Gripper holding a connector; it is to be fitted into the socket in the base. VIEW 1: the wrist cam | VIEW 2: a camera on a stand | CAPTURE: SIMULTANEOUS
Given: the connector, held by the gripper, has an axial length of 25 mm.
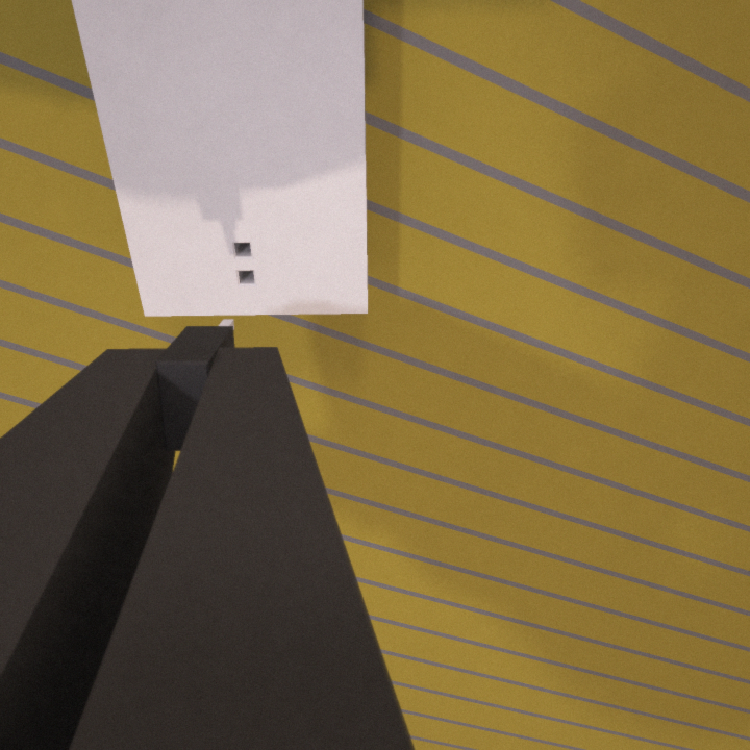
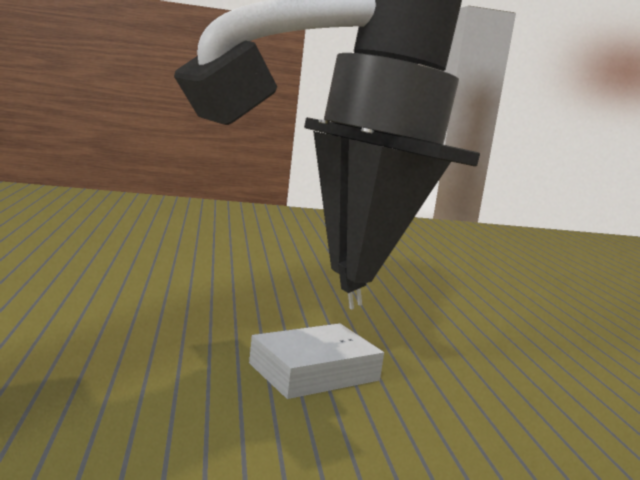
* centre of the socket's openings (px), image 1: x=244, y=264
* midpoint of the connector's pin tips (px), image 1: x=230, y=341
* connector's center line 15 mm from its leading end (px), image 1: x=206, y=376
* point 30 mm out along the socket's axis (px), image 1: x=215, y=376
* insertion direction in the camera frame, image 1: [-0.01, -0.61, 0.79]
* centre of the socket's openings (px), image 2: x=346, y=340
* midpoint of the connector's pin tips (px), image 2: x=356, y=306
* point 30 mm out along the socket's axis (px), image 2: x=354, y=283
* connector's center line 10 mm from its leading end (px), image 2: x=354, y=289
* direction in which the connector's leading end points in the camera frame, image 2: [0.12, 0.90, 0.41]
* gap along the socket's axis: 18 mm
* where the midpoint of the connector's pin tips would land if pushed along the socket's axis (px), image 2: x=351, y=339
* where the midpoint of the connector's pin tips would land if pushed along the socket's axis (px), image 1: x=245, y=279

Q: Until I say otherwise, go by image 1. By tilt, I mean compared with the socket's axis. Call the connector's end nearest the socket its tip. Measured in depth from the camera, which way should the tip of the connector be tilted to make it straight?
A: Toward the camera

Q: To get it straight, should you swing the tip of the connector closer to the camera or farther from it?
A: closer

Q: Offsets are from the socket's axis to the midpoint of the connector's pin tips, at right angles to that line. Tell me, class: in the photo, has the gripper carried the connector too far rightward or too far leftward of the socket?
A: It has carried it too far rightward.

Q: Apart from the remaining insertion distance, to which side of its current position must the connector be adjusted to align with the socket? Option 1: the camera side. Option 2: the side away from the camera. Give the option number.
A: 1

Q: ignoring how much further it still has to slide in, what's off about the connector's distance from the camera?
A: it's too far

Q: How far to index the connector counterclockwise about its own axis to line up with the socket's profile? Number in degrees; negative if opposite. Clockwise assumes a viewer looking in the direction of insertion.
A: 0

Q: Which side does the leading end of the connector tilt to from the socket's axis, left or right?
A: right

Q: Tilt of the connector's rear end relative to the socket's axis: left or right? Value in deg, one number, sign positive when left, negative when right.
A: +7

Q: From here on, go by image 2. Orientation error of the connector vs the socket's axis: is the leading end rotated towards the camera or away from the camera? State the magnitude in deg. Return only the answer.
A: 12 degrees away

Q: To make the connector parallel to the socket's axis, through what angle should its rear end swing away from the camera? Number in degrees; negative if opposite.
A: +12

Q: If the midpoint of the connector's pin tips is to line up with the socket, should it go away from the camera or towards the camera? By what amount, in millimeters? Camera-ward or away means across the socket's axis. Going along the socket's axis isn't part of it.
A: 2 mm towards

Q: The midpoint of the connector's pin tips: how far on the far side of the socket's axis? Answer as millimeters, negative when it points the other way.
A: +2
